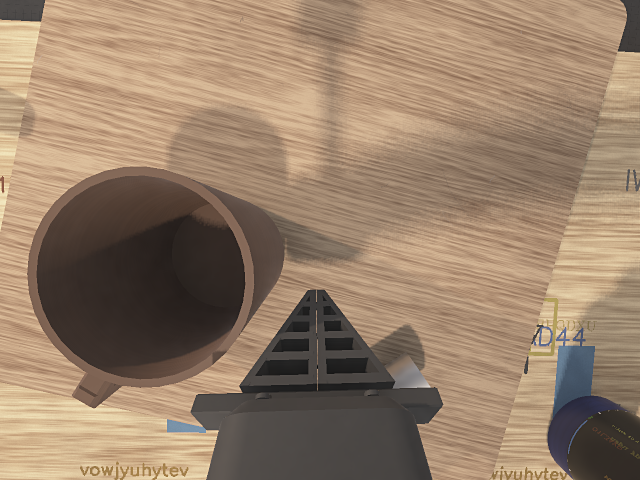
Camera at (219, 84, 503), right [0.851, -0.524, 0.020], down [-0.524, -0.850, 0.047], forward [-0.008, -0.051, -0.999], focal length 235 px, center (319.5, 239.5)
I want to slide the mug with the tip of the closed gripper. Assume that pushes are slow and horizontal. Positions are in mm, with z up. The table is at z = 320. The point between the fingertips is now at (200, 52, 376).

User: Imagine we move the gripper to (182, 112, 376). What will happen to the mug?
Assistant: It slides, and turns counterclockwise by about 25° (seen from above).

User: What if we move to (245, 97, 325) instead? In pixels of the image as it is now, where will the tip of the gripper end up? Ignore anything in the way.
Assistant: (336, 196)

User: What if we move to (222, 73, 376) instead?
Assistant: (329, 243)

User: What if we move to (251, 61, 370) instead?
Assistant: (384, 233)

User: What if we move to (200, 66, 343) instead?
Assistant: (305, 265)
